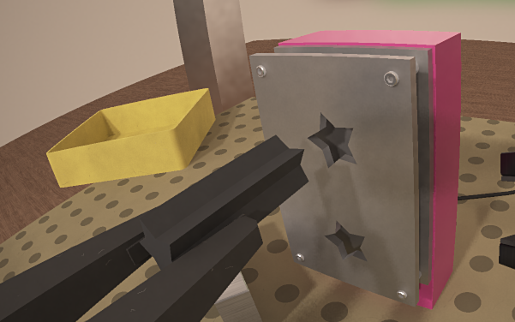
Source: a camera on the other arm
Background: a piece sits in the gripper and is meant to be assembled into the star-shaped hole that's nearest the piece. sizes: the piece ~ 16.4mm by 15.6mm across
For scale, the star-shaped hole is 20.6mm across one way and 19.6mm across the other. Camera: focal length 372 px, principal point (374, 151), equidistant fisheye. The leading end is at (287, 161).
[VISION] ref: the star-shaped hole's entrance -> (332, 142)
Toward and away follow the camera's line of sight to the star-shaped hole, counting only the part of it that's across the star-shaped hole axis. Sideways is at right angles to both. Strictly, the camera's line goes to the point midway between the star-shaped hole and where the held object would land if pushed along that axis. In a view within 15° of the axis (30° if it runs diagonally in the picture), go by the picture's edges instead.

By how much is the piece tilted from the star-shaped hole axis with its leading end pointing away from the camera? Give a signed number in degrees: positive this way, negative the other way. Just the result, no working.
5

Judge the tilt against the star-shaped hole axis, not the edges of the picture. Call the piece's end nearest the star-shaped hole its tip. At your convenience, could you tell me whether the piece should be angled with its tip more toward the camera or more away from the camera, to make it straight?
Toward

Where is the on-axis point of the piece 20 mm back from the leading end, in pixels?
(241, 194)

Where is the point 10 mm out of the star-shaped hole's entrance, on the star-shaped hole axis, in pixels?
(314, 155)

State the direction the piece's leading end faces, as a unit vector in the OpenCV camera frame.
[0.42, -0.39, 0.82]

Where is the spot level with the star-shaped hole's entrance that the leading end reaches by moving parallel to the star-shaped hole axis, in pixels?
(326, 135)

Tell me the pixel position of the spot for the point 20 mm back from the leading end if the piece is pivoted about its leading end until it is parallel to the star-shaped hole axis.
(237, 195)
